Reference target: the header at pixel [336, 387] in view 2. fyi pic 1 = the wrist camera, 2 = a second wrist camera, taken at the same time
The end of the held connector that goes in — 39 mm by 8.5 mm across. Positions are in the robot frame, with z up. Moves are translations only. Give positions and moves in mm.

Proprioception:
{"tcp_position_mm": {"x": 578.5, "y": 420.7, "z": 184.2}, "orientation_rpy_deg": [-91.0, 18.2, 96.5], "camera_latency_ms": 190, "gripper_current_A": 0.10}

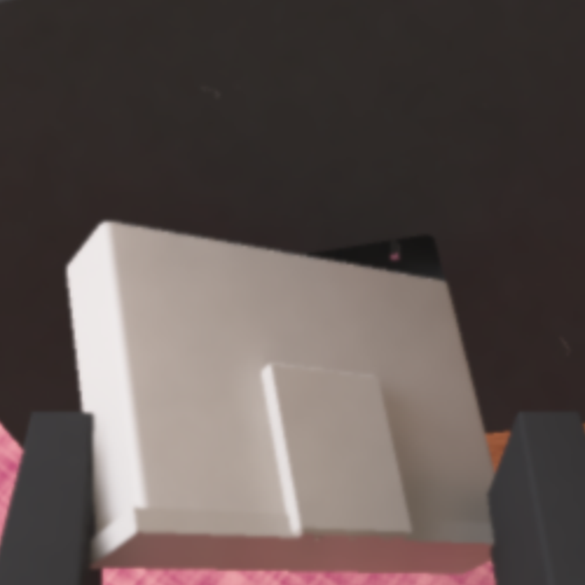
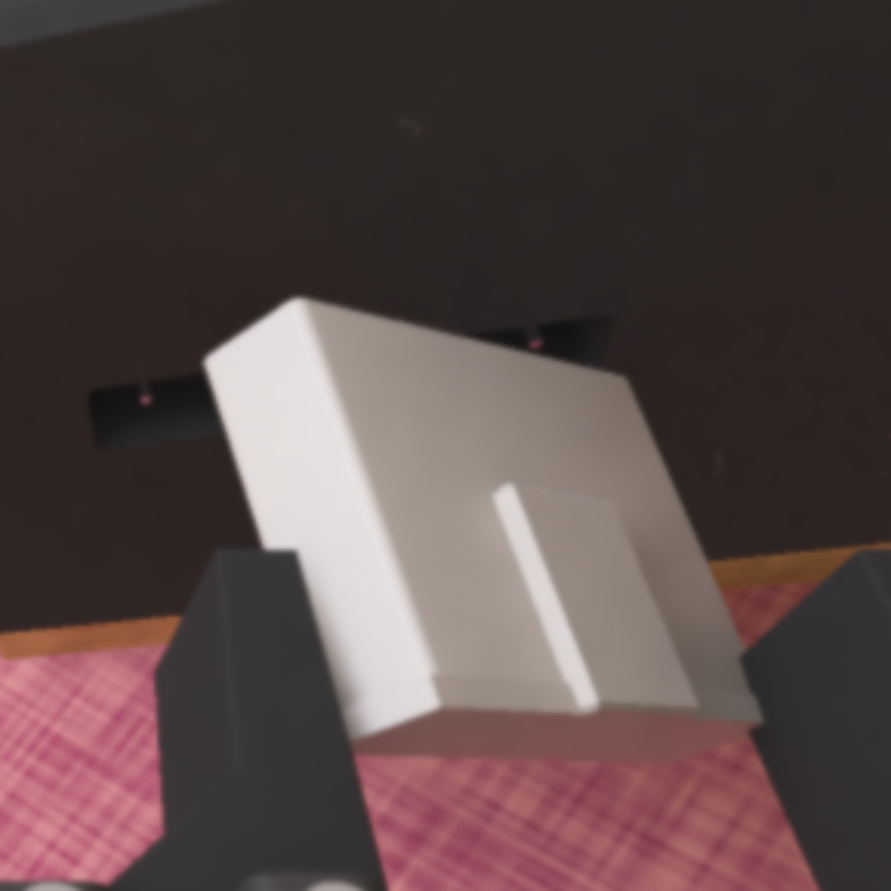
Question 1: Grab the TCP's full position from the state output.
{"x": 578.5, "y": 420.7, "z": 184.2}
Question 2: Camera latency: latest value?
190 ms
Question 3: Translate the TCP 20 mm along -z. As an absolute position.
{"x": 578.5, "y": 420.7, "z": 164.2}
